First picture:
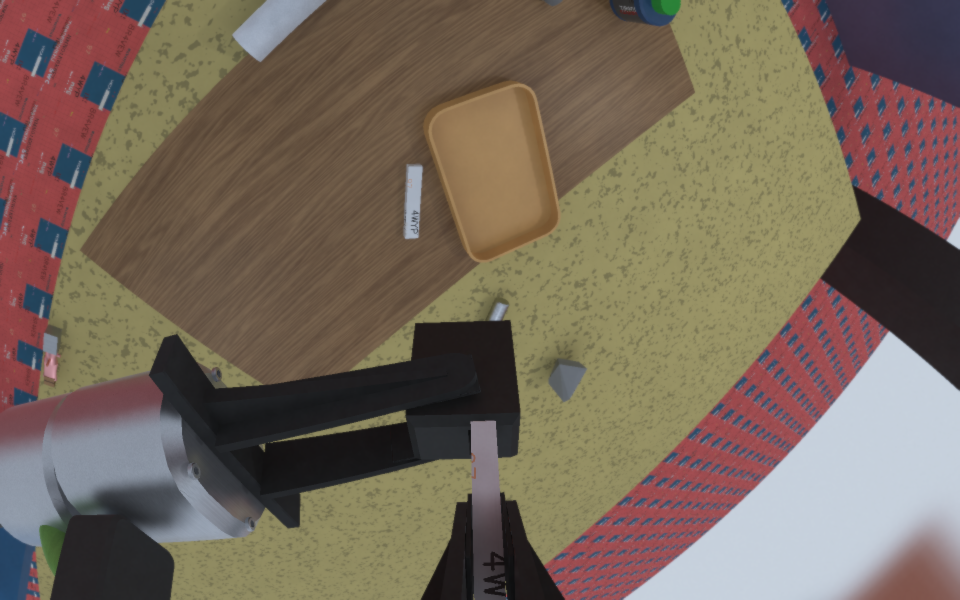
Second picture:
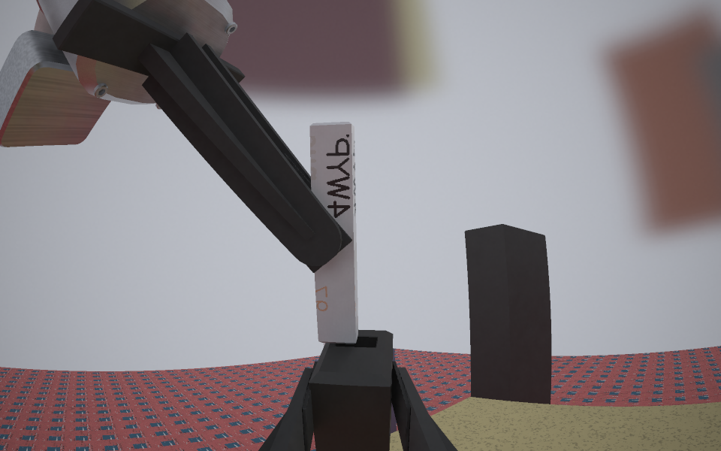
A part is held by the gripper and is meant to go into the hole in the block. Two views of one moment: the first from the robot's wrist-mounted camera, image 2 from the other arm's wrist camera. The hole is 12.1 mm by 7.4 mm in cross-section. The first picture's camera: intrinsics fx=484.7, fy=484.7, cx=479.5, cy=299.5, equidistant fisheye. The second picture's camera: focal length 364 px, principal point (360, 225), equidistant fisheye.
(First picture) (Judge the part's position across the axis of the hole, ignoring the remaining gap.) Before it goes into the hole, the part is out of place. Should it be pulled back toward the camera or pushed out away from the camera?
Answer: Pushed out
